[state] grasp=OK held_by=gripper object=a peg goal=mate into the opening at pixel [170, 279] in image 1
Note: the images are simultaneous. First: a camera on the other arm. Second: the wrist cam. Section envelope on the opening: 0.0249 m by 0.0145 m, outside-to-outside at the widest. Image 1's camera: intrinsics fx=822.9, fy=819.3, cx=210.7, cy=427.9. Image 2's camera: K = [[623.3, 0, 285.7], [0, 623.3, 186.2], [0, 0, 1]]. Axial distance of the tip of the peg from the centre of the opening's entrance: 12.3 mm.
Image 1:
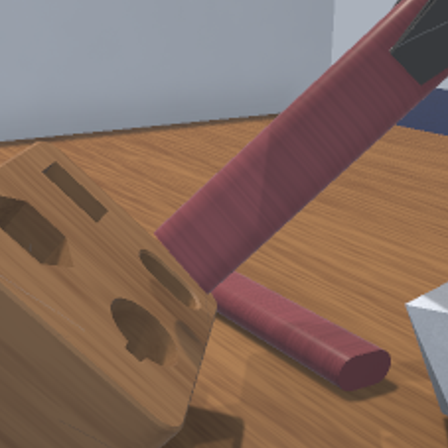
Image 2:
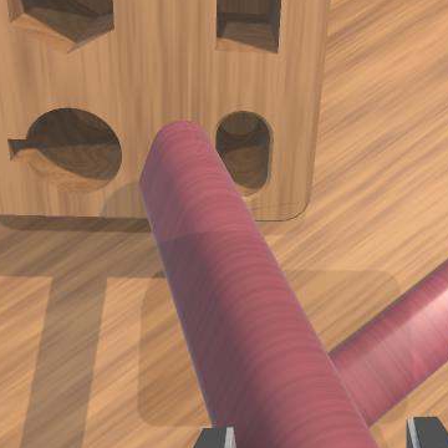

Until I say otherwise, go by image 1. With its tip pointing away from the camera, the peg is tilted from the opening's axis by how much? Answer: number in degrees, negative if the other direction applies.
-16.2
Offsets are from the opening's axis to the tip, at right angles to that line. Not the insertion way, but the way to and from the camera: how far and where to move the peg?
17.3 mm farther from the camera
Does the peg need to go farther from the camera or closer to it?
Farther from the camera, by 17.3 mm.
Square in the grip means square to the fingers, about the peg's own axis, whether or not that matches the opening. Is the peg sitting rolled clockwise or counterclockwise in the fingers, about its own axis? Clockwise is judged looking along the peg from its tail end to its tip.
clockwise
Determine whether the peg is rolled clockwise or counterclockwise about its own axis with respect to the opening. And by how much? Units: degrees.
clockwise, 19.3°
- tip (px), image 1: (180, 263)
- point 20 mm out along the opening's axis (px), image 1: (212, 236)
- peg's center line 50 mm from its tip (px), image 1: (309, 145)
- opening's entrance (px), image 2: (242, 157)
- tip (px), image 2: (174, 164)
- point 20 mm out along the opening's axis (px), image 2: (243, 192)
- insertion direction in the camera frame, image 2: [-0.08, -0.46, 0.89]
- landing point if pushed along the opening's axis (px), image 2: (177, 144)
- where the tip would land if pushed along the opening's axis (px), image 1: (153, 291)
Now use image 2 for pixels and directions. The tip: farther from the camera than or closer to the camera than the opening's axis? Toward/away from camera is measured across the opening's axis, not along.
closer
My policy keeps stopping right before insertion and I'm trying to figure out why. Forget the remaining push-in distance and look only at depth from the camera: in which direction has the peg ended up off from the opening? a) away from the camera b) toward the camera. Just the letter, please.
b
